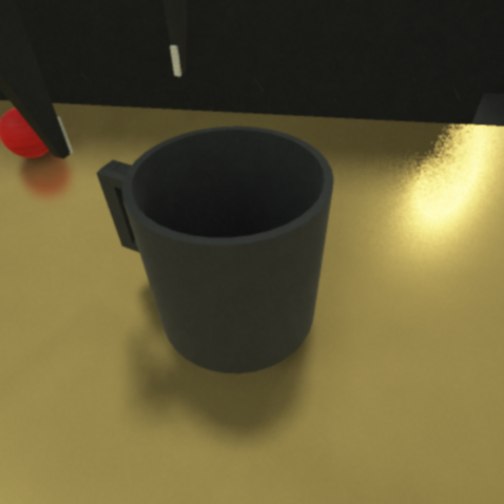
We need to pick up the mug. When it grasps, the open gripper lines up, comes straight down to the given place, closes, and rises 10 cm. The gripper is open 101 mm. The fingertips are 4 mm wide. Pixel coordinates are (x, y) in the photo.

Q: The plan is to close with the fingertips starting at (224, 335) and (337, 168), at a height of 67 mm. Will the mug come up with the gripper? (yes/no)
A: no
